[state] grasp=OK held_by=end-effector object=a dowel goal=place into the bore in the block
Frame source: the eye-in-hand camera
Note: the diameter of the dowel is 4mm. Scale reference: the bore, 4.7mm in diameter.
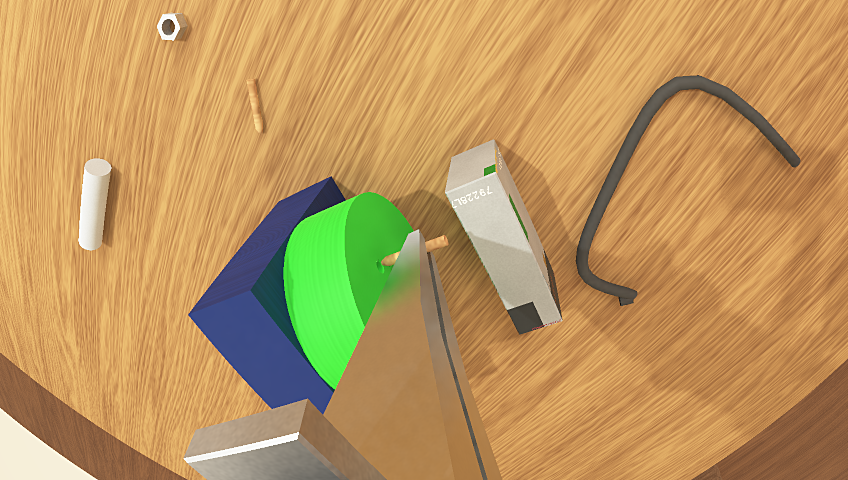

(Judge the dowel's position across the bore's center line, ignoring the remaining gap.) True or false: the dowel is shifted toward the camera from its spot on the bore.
False
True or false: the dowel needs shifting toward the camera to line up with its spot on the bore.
True
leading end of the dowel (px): [382, 263]
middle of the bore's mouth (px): [380, 266]
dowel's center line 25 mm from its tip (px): [440, 242]
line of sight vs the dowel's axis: 65°
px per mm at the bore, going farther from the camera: 1.1
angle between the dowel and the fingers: 83°
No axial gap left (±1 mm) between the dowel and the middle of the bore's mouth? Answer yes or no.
yes
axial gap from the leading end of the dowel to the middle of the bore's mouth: 0.1 mm
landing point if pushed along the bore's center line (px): [381, 263]
